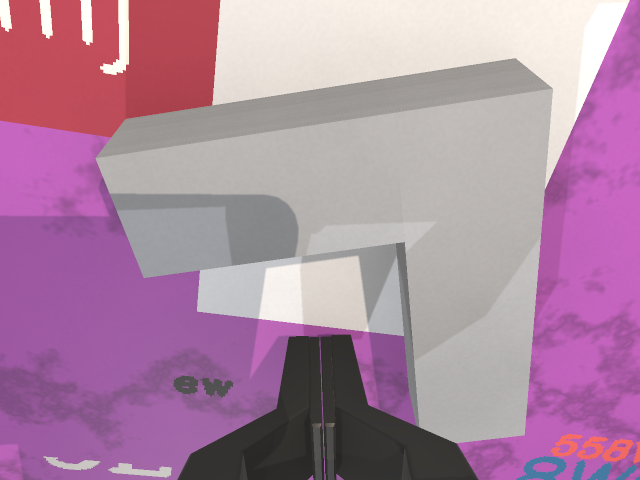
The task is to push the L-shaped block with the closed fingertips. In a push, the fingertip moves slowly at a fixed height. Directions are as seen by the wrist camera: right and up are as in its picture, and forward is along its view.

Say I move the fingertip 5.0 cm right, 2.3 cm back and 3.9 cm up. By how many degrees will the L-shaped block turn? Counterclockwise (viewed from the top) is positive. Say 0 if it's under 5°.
56
